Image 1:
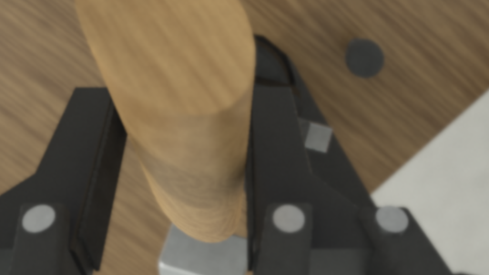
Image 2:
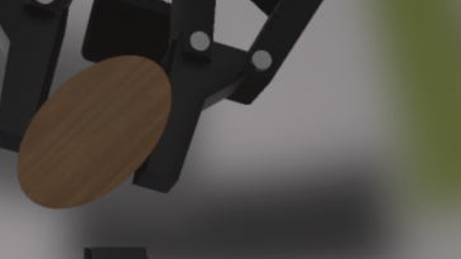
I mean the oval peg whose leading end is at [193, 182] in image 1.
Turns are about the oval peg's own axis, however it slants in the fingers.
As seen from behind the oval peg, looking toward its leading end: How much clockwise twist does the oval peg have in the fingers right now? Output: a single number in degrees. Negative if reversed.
-32

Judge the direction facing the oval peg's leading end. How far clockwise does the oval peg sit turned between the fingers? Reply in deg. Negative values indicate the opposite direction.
32

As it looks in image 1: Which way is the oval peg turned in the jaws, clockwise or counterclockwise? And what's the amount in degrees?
Counterclockwise, 32°

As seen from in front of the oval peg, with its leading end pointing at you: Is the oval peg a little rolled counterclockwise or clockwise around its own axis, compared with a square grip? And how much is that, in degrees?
Clockwise, 32°
